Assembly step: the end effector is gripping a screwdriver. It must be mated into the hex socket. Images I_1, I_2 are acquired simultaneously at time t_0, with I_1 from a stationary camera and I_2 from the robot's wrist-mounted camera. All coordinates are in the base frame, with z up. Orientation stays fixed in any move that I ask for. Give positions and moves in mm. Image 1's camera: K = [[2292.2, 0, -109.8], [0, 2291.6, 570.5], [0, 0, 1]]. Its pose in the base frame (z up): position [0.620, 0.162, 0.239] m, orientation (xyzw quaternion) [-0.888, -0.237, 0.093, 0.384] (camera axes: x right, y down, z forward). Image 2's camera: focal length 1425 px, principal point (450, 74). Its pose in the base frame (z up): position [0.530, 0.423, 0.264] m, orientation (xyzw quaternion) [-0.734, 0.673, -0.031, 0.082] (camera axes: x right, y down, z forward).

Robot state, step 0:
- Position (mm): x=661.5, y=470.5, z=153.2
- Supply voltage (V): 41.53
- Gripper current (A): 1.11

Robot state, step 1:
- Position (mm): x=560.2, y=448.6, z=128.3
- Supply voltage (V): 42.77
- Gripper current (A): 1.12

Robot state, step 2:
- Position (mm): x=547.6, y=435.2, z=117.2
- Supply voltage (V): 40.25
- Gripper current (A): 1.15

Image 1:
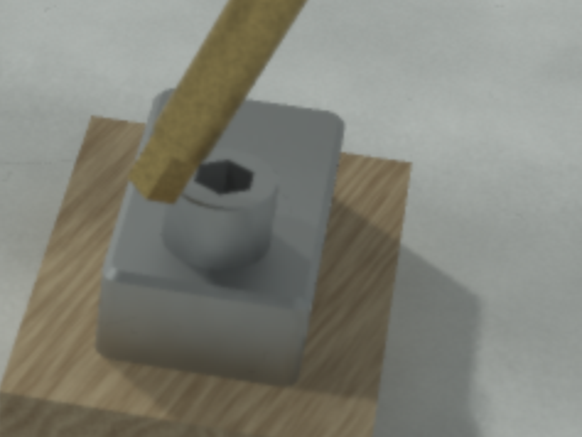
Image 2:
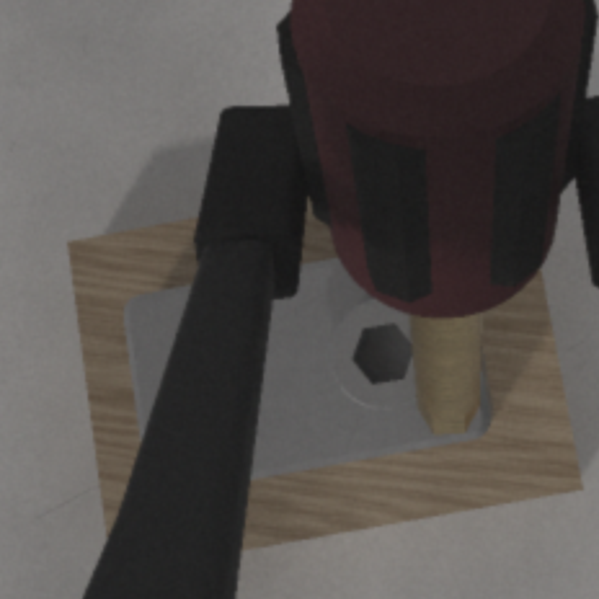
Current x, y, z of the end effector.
x=547.6, y=435.2, z=117.2
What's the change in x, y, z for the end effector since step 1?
x=-12.6, y=-13.4, z=-11.1
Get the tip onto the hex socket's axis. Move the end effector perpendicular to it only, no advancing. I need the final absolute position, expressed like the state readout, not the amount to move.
x=554.7, y=446.1, z=117.2
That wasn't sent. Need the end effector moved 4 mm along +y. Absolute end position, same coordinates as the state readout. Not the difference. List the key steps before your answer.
Now at x=547.6, y=435.2, z=117.2
Move by x=0.0, y=4.0, z=0.0
x: 547.6 + 0.0 = 547.6
y: 435.2 + 4.0 = 439.2
z: 117.2 + 0.0 = 117.2
Answer: x=547.6, y=439.2, z=117.2
